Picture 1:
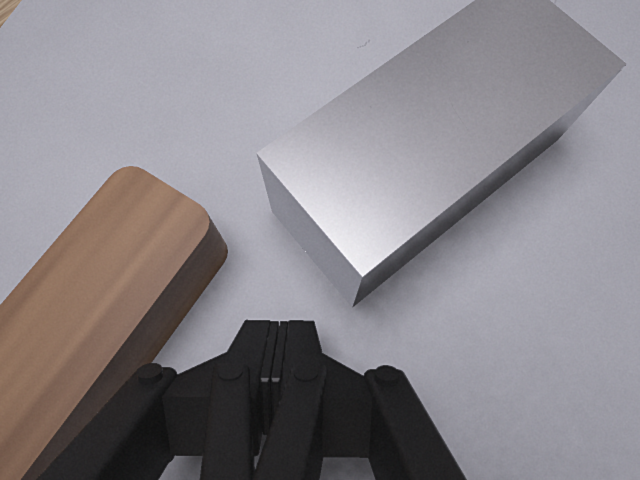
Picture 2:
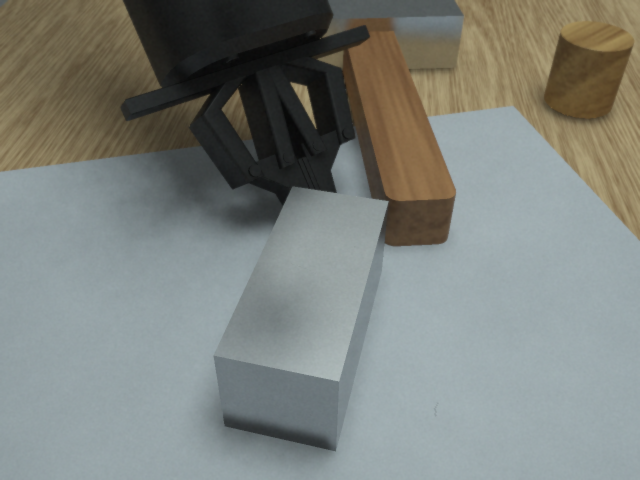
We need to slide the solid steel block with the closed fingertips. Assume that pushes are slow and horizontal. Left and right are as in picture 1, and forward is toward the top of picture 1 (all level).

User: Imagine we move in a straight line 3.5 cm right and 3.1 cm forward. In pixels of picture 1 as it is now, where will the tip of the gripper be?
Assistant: [420, 221]

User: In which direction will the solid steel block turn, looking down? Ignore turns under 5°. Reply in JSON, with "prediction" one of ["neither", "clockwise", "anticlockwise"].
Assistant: {"prediction": "anticlockwise"}

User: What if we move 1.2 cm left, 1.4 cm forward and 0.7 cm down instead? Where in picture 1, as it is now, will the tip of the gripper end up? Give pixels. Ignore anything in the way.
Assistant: [237, 296]

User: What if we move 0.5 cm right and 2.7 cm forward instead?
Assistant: [301, 237]

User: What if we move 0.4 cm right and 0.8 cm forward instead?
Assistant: [295, 310]
